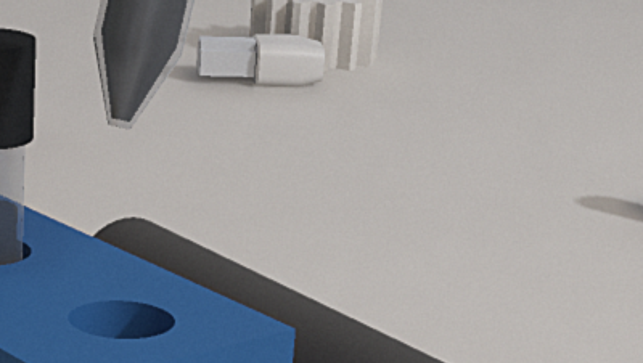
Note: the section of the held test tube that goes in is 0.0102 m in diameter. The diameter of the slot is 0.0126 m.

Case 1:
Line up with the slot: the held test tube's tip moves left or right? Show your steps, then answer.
Tip at (119, 127), slot at (121, 319)
Gap along the axis ≈ 22.9 mm
Pushed straight in, it lands at (110, 316)
Its miss has a component of 11.1 px left
Scale that way ≈ 8.56 px/mm
Offset = 11.1 / 8.56 = 1.3 mm
Answer: Right
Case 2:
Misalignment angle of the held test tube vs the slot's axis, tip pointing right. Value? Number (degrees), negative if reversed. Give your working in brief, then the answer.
Tip at (119, 127)
10 mm back along its center line: (138, 39)
If it were straight, that would be at (123, 39)
The difference has a component of 15.9 px right
At about 9.02 px/mm, that's 15.9 / 9.02 = 1.8 mm
Its upper end leans asin(1.8 / 10) = 10° that way, so its tip points left
Answer: -10
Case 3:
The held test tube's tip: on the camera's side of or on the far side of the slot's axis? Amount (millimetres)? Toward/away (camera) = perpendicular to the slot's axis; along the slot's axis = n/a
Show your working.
Tip at (119, 127), slot at (121, 319)
Gap along the axis ≈ 22.9 mm
Pushed straight in, it lands at (110, 316)
Its miss has a component of 2.1 px away from the camera
Scale that way ≈ 3.03 px/mm
Offset = 2.1 / 3.03 = 0.7 mm
Answer: Far side, 0.7 mm
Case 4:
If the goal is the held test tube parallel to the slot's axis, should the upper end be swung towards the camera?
Yes
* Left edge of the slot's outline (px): (67, 316)
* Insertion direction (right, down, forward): [-0.02, 0.92, 0.39]
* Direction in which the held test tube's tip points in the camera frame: [-0.21, 0.96, 0.16]
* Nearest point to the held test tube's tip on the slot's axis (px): (130, 129)
